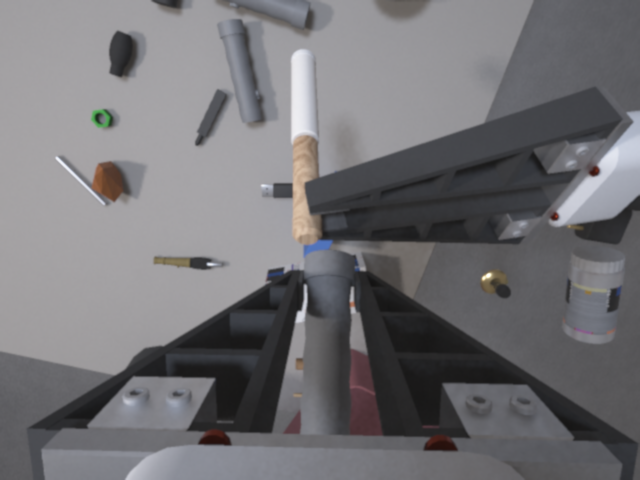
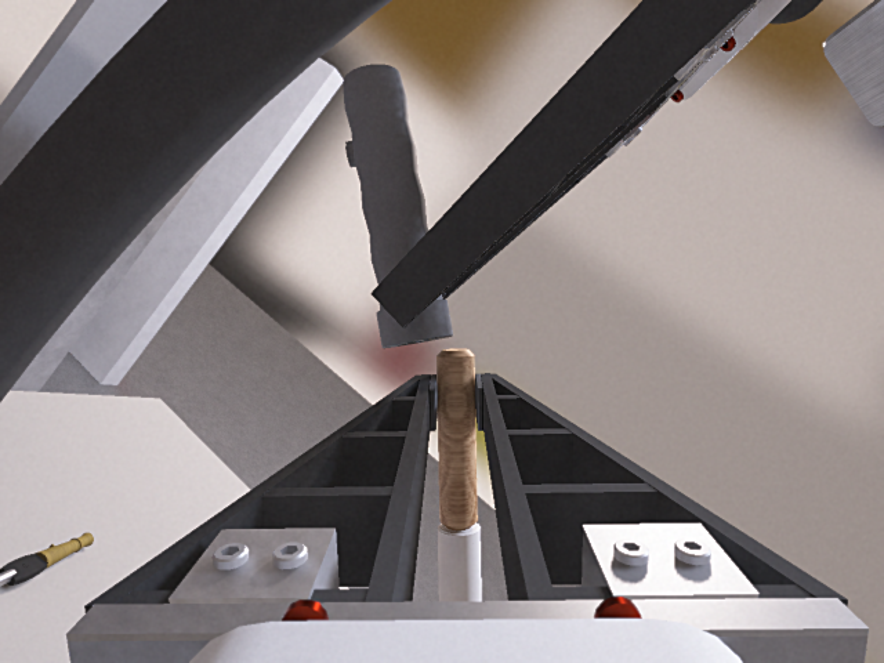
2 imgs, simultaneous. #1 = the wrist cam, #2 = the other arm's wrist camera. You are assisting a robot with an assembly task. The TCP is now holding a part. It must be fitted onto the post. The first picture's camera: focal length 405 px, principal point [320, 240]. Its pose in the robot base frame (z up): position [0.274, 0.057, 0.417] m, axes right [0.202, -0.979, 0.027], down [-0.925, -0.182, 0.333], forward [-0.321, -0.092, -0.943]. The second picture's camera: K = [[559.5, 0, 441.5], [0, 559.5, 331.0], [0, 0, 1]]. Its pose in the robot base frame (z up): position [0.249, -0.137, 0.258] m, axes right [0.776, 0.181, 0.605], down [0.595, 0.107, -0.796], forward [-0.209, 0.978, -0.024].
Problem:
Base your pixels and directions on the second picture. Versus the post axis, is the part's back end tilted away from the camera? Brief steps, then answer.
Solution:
If it were straight, the part would be seen about 87° from end-on
It's seen about 92° from end-on
Its back end leans 92 - 87 = 5° away from the camera, so its leading end points toward the camera
Answer: Yes
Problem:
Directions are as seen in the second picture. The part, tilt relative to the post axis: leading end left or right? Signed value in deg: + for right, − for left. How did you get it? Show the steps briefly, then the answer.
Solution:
Leading end at [418, 342]
50 mm back along its center line: [390, 187]
If it were straight, that would be at [414, 182]
The difference has a component of 24.5 px left
At about 3.18 px/mm, that's 24.5 / 3.18 = 7.7 mm
Its back end leans asin(7.7 / 50) = 9° that way, so its leading end points right
Answer: 9
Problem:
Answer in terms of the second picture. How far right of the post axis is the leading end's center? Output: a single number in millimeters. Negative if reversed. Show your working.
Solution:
Leading end at [418, 342], post at [455, 349]
Gap along the axis ≈ 3.2 mm
Pushed straight on, it lands at [418, 352]
Its miss has a component of 37.0 px left
Scale that way ≈ 3.09 px/mm
Offset = 37.0 / 3.09 = 12.0 mm
Answer: -12.0
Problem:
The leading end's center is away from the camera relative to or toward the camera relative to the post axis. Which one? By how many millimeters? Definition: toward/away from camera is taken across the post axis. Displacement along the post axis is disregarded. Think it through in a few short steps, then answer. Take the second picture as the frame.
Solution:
The second picture: leading end at [418, 342], post at [455, 349]
The first picture: leading end at [329, 258], post at [307, 239]
Let g be the gap along the axis, d the offset away from the second picture's camera, and s the offset to the right in the second picture
s ≈ -12.0 mm
In the second picture it looks 2.5 mm out along the axis: 1.0 g + 0.06 d = 2.5
In the first picture it looks 9.9 mm across the axis (right is positive): -1.0 d - 0.03 s = 9.9
Solving: g = 3.1 mm, d = -9.5 mm
Answer: Toward, 9.5 mm
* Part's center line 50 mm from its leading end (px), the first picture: [326, 374]
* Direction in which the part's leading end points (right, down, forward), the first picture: [0.03, -0.92, 0.39]
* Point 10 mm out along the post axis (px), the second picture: [454, 319]
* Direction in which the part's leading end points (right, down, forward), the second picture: [0.17, 0.98, -0.04]
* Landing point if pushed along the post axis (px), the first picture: [329, 252]
